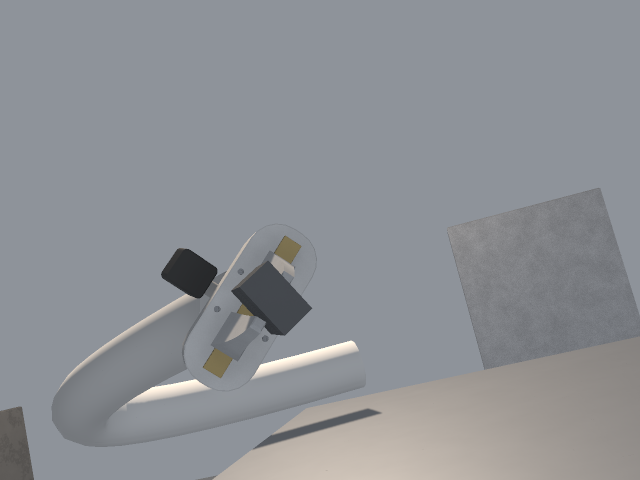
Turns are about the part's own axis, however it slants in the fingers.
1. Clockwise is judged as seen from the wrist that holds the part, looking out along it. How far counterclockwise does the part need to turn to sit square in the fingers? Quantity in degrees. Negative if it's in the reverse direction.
-15
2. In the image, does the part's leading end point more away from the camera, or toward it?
Toward
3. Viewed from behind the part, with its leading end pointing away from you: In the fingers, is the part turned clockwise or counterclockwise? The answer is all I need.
Counterclockwise
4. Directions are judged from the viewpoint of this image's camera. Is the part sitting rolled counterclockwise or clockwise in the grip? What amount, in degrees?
Clockwise, 15°
